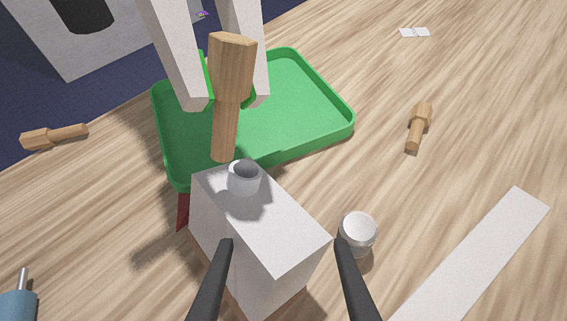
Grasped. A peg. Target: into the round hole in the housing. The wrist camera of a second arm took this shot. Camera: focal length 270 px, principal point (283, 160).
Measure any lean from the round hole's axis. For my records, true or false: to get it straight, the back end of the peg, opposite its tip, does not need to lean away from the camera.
True
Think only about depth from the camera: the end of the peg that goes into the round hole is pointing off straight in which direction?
Toward the camera
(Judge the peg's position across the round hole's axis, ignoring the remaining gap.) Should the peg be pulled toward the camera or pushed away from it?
pushed
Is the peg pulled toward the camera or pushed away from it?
pulled
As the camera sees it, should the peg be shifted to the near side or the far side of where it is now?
the far side
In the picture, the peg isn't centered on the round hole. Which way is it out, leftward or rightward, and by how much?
Leftward, 12 mm
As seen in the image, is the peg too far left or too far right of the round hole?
Too far left
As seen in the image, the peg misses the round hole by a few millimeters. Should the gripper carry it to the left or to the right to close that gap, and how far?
To the right, 12 mm
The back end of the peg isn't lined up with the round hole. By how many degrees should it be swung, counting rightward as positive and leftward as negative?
+2°
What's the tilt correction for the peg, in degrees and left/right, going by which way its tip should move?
2° left
